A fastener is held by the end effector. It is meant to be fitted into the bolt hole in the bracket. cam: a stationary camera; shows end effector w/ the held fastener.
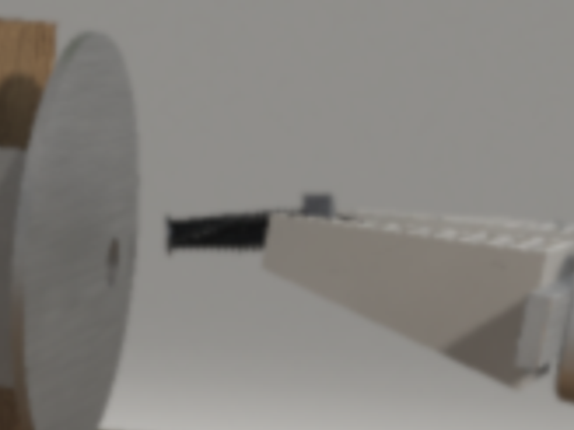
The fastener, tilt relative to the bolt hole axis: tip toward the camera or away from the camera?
toward

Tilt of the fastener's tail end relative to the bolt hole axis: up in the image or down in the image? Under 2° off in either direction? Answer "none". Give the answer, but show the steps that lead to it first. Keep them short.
Tip at [166, 235]
20 mm back along its center line: [240, 231]
If it were straight, that would be at [239, 241]
The difference has a component of 10.3 px up in the image
At about 3.69 px/mm, that's 10.3 / 3.69 = 2.8 mm
Its tail end leans asin(2.8 / 20) = 8° that way, so its tip points down in the image
Final answer: up
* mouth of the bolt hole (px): [112, 262]
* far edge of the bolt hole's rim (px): [118, 262]
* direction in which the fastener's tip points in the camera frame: [-1.00, 0.05, -0.04]
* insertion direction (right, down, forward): [-0.99, -0.09, 0.12]
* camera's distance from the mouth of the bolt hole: 57.8 cm
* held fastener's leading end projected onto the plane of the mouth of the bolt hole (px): [124, 231]
